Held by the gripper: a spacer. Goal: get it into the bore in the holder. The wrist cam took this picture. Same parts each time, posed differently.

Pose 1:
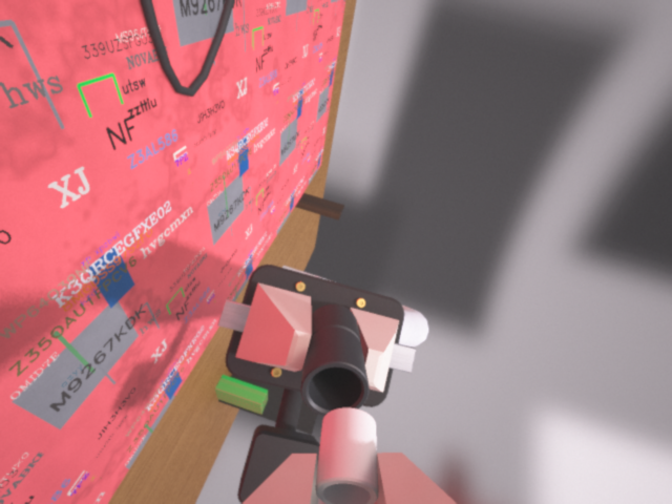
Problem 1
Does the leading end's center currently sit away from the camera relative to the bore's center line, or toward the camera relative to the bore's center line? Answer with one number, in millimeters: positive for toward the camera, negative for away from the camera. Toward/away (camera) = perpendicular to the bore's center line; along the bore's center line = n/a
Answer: 0.5
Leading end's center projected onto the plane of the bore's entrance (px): [346, 389]
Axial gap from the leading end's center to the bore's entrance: 13.1 mm

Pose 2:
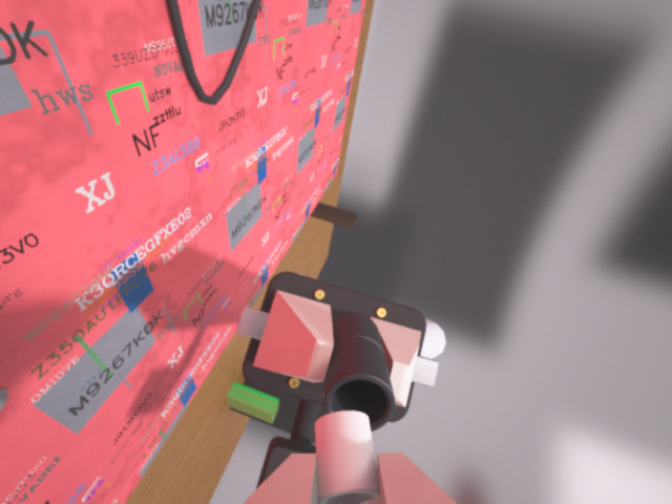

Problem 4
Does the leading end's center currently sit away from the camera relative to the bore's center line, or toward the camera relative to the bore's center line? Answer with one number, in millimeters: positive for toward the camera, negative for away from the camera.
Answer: 2.9
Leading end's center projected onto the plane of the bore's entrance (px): [341, 398]
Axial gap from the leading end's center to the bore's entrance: 8.8 mm

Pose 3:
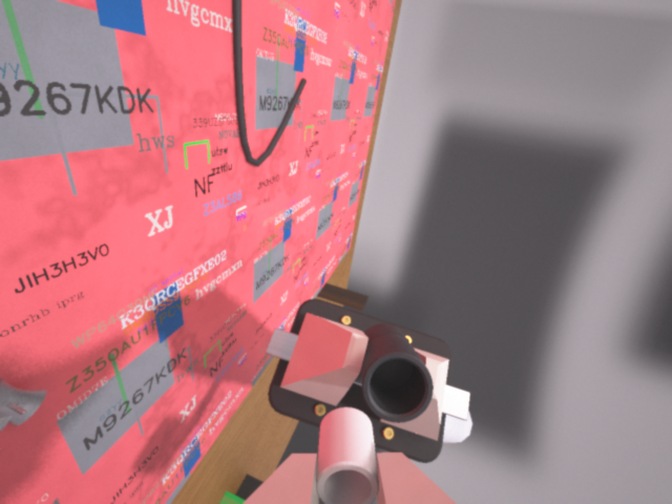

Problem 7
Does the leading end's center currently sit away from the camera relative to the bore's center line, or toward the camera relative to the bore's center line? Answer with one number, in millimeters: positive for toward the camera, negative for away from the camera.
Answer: -5.6
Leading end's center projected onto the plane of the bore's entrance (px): [346, 413]
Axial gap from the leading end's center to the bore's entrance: 8.5 mm
